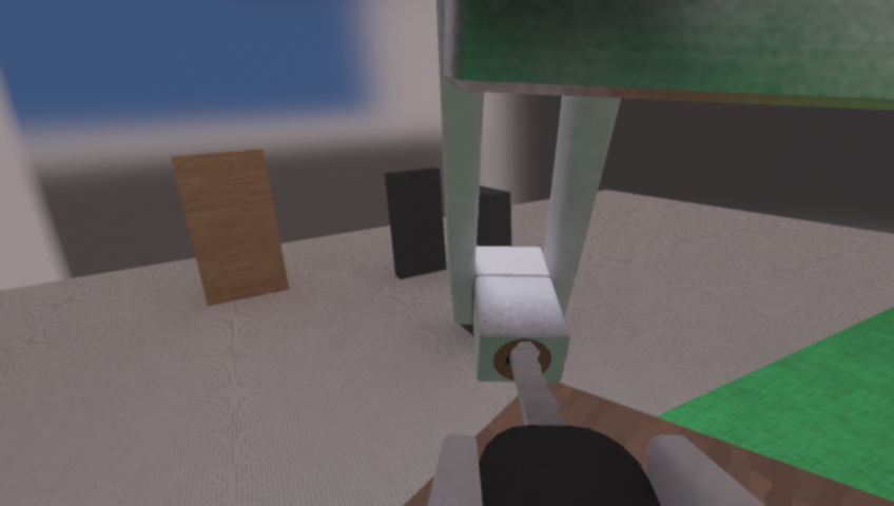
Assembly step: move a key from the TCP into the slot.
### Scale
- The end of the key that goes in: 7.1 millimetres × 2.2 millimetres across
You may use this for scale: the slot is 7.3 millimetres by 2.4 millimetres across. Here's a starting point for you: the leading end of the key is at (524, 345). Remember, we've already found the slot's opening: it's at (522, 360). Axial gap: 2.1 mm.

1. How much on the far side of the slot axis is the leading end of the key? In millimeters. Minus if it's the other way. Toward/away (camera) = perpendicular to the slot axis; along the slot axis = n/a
-6.6
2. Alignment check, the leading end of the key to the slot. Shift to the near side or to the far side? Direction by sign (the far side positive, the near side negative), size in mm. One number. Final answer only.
6.6
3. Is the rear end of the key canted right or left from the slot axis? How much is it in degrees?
right, 3 degrees
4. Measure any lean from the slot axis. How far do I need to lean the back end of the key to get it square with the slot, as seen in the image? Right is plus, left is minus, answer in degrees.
-3°
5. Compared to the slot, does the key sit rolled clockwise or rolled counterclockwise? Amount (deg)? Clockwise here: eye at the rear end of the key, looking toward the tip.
clockwise, 4 degrees
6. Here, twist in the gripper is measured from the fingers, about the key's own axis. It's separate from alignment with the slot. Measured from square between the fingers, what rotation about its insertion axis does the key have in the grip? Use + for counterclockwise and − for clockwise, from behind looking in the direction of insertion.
-5°
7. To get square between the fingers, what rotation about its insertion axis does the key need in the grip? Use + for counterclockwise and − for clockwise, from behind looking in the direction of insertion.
5°
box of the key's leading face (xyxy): [519, 341, 530, 349]
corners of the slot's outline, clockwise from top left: (506, 356), (539, 356), (537, 364), (505, 364)
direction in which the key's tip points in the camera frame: [-0.04, -0.53, 0.85]
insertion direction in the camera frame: [0.01, -0.53, 0.85]
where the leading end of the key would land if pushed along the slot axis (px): (523, 338)
